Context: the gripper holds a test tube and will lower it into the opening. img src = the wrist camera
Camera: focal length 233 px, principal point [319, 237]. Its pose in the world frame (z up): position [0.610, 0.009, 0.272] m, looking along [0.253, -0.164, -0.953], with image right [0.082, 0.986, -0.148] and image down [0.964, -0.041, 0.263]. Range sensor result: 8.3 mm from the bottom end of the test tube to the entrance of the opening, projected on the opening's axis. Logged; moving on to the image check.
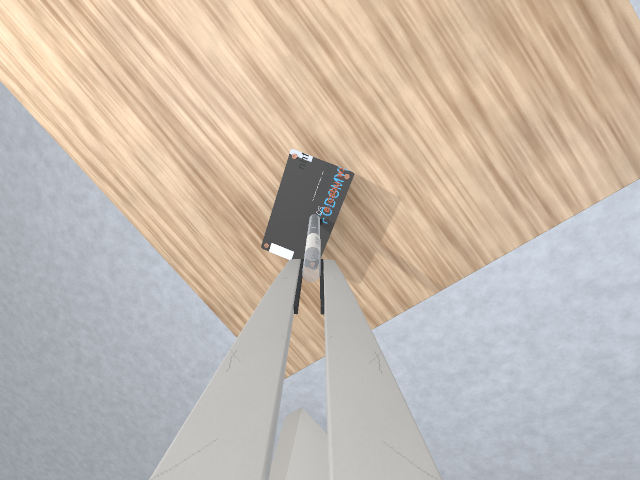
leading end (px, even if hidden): [314, 218]
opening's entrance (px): [316, 221]
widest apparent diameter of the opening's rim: 13 px
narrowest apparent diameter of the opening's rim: 12 px
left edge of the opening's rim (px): [309, 220]
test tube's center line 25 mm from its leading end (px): [314, 228]
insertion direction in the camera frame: [0.15, -0.26, 0.95]
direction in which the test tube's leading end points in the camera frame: [0.00, -0.38, 0.92]
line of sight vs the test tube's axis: 18°
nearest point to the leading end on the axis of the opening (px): [314, 222]
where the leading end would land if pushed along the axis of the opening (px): [316, 217]
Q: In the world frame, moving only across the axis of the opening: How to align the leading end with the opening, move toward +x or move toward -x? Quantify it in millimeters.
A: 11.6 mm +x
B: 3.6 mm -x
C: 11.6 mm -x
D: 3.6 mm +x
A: D
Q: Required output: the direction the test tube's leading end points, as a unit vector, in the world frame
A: [-0.13, -0.13, -0.98]
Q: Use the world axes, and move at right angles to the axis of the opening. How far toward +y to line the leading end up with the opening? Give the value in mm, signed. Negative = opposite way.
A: -0.5
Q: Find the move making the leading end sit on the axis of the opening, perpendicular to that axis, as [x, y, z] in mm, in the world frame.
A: [3.6, -0.5, 0.0]
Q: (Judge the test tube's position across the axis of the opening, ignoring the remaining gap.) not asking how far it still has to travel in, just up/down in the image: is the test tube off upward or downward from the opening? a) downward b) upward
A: b
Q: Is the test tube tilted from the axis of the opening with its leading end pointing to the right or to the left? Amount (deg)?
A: 8° left
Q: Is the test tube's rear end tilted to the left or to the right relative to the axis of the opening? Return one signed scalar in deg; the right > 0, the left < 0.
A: 8
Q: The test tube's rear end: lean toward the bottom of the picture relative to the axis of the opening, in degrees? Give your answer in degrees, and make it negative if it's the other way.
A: 7
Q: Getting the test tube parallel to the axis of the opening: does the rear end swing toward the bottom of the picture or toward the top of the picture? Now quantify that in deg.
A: 7° up
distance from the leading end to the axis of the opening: 3.6 mm
